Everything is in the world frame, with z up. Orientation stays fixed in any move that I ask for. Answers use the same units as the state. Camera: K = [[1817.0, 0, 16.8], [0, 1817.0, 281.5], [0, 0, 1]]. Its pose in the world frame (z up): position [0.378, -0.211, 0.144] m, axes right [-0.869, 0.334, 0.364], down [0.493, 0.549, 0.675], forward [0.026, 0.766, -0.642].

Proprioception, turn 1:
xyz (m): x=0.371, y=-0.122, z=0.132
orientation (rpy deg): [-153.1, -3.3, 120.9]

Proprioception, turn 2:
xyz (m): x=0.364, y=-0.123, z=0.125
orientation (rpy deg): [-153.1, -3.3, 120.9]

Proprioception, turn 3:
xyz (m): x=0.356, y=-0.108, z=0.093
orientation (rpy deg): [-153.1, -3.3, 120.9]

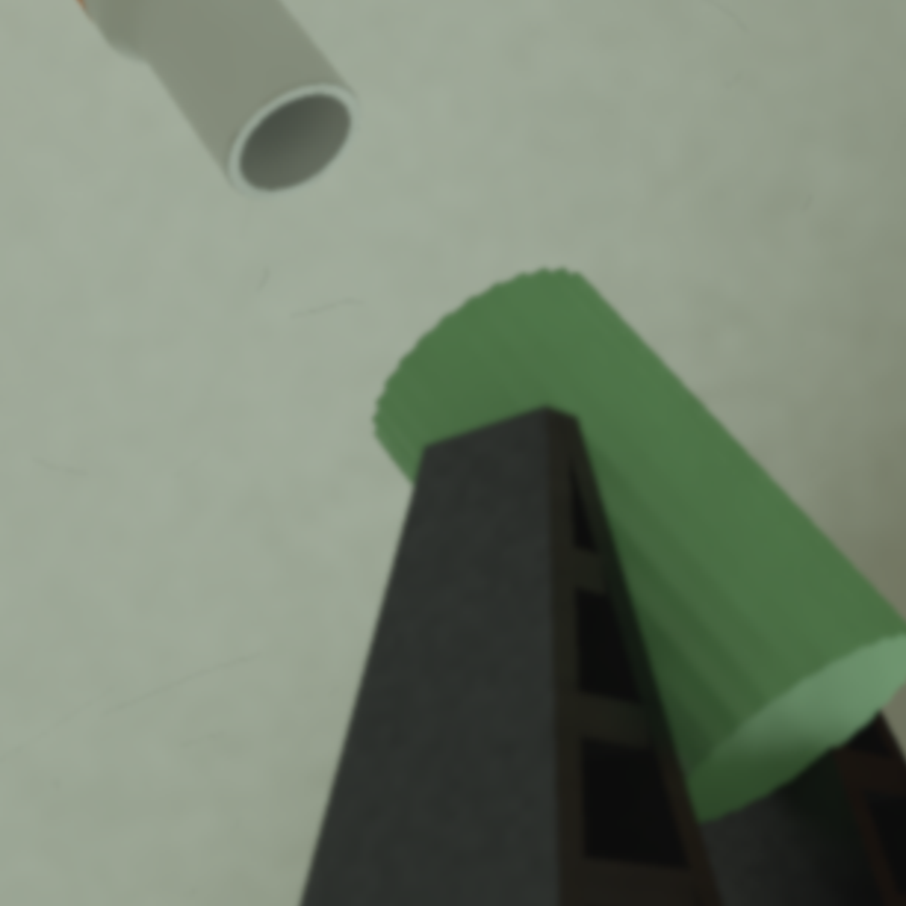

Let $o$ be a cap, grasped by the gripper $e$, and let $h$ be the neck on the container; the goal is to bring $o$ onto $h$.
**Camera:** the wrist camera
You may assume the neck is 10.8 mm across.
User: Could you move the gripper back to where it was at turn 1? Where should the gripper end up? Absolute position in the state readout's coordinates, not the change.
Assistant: x=0.371, y=-0.122, z=0.132
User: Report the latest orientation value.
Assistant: [-153.1, -3.3, 120.9]
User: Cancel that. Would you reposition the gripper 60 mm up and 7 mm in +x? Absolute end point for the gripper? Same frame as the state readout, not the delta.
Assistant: x=0.363, y=-0.108, z=0.153
